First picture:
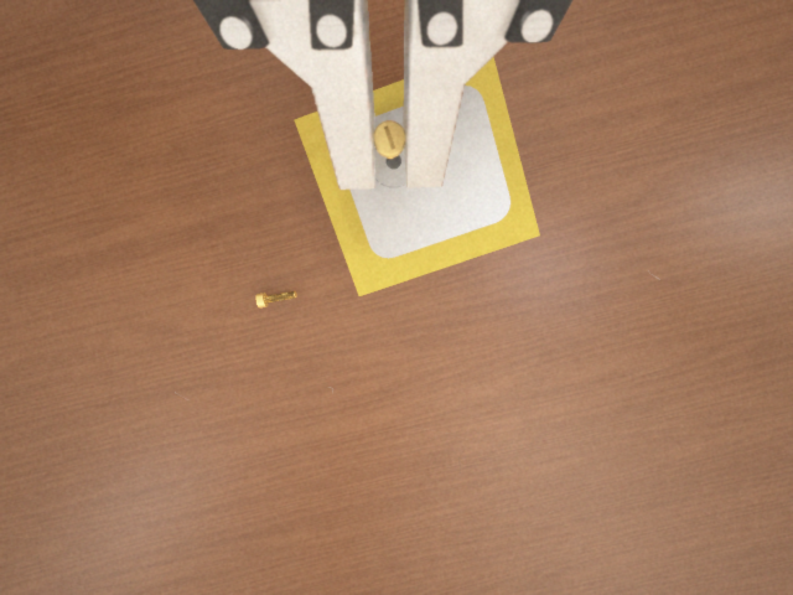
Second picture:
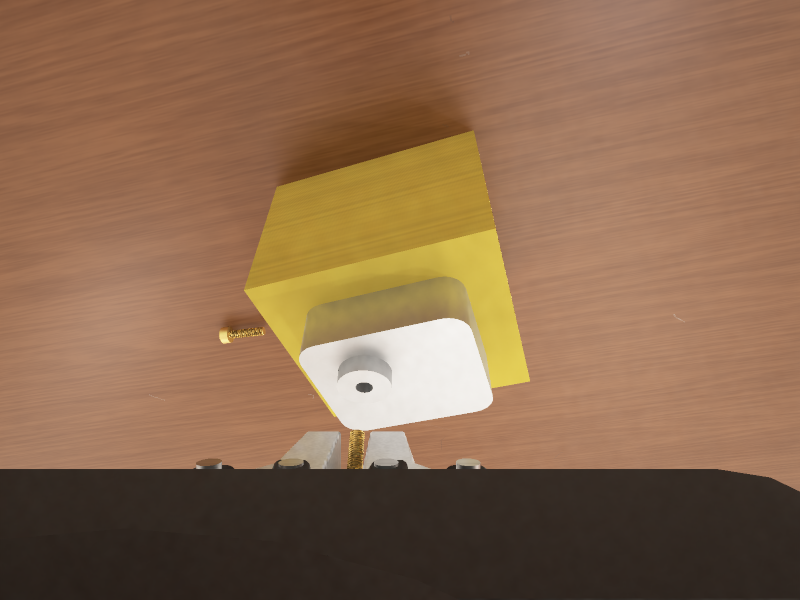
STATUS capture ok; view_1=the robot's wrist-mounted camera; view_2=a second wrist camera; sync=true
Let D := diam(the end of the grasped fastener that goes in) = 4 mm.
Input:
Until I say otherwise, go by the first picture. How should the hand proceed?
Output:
Shift the grasped fastener 1.1 mm right and 0.6 mm down in the image. Then guide it straight in.
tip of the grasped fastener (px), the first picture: (390, 151)
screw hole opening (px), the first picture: (393, 161)
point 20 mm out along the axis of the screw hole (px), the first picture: (394, 151)
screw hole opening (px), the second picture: (364, 387)
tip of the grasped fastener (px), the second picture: (357, 433)
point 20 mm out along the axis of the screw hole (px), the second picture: (360, 451)
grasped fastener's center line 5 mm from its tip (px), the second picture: (356, 450)
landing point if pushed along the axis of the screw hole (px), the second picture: (360, 386)
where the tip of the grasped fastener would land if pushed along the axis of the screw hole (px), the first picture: (390, 158)

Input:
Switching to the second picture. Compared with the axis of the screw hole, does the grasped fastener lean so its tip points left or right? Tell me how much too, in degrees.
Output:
0°
